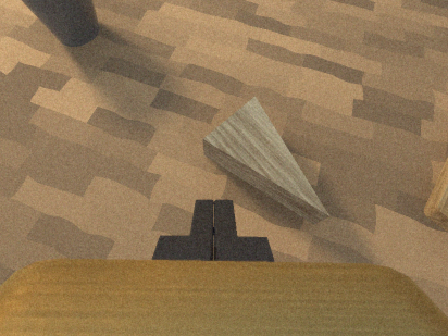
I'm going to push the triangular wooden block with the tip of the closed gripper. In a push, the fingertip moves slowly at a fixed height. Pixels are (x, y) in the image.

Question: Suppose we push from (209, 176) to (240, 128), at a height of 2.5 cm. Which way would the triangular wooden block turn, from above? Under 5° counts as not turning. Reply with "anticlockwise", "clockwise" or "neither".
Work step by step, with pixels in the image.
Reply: In the image, it goes mostly up.
The center of mass is at (256, 154). Projected to the push's height, it's at (257, 150).
The push's line passes left of the center of mass.
Pushing up, left of the center of mass, turns it clockwise.
Answer: clockwise
